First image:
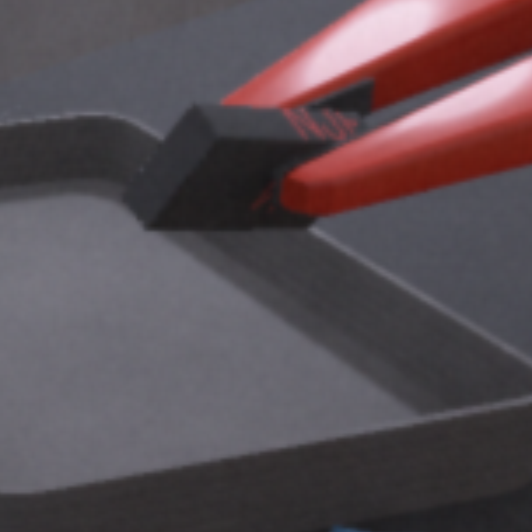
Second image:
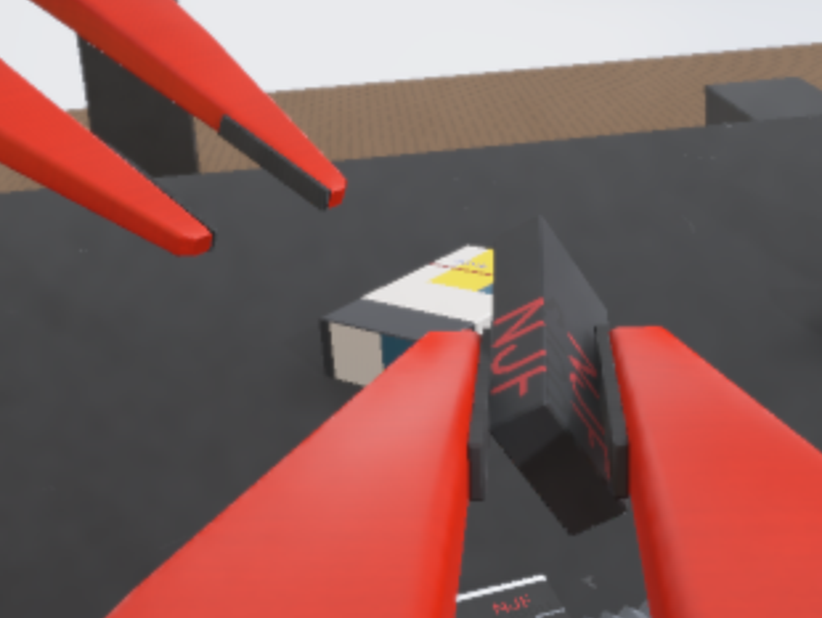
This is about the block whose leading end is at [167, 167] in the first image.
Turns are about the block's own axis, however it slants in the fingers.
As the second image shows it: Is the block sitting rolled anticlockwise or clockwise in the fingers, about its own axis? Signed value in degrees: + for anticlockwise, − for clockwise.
29
